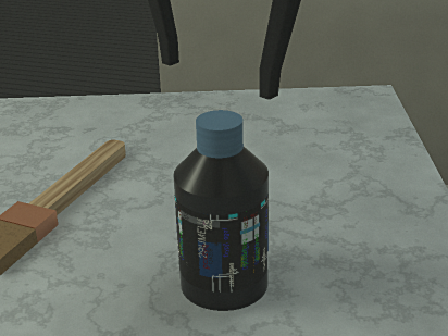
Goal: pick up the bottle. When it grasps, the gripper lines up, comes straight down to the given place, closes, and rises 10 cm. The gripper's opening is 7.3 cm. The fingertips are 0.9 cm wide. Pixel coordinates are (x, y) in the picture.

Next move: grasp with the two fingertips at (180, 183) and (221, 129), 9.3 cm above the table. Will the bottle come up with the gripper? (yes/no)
no
